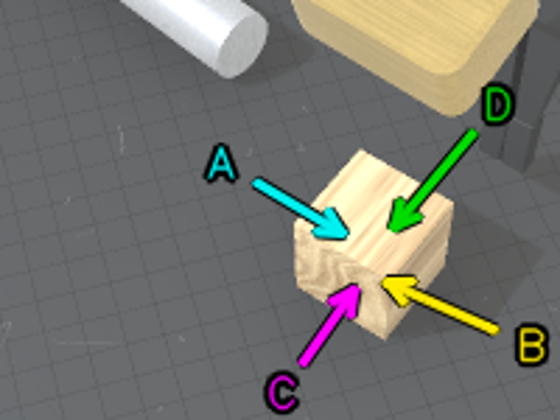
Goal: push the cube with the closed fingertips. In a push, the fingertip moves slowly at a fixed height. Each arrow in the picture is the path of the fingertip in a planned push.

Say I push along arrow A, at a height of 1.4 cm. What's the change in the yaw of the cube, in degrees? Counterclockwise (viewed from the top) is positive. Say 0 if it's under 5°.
0

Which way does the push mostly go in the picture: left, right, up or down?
right

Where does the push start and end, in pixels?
From (257, 182) to (342, 233)
